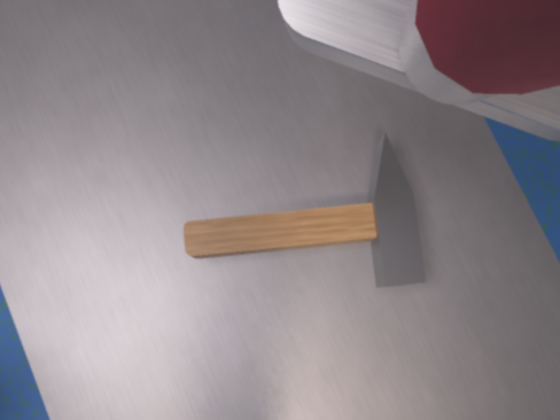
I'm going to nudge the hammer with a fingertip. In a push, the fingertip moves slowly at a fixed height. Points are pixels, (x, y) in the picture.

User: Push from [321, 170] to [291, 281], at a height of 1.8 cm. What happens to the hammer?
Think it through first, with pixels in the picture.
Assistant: In the picture, it goes mostly down.
The center of mass is at [383, 225].
The push's line passes left of the center of mass.
Pushing down, left of the center of mass, turns it counterclockwise.
Answer: It slides, and turns counterclockwise by about 45° (seen from above).
